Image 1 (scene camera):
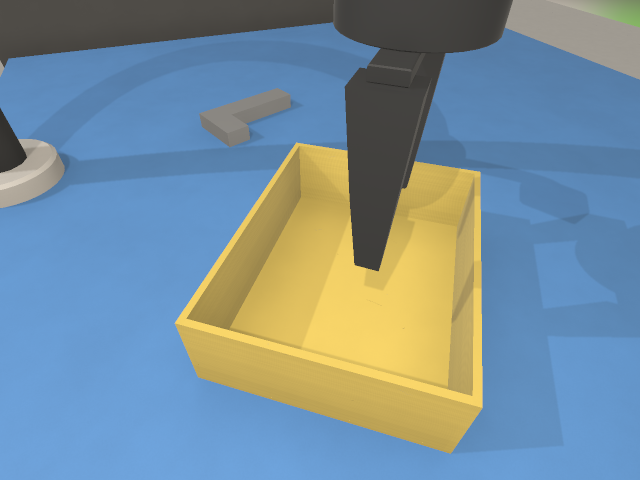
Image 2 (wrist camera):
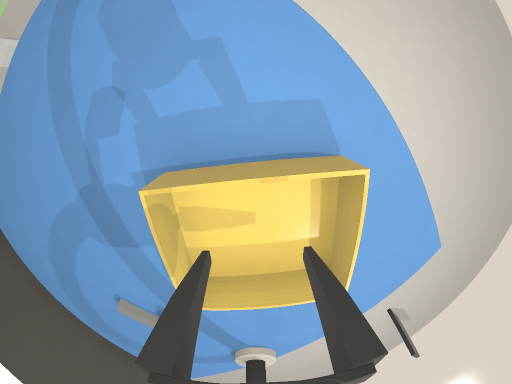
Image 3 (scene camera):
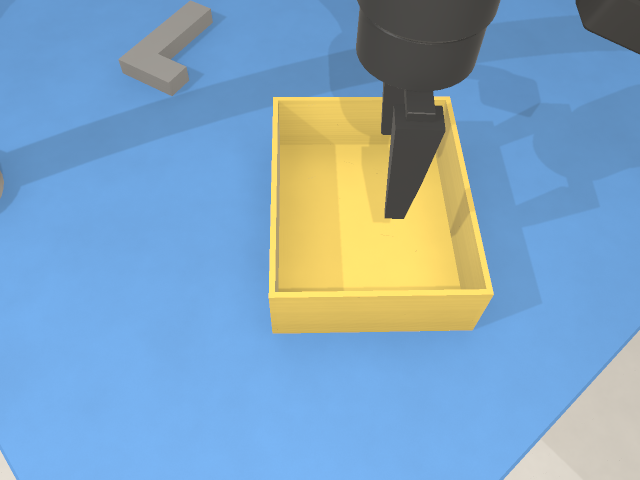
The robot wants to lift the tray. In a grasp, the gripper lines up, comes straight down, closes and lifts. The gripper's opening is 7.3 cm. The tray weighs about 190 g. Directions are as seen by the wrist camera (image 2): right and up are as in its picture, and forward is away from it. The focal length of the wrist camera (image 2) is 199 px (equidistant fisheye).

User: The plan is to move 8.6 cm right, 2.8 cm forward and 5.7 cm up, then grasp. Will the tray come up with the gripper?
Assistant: Yes.

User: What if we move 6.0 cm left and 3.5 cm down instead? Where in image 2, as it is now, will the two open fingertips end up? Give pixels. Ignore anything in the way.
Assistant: [150, 286] and [228, 291]

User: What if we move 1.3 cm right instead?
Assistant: [227, 256] and [319, 251]
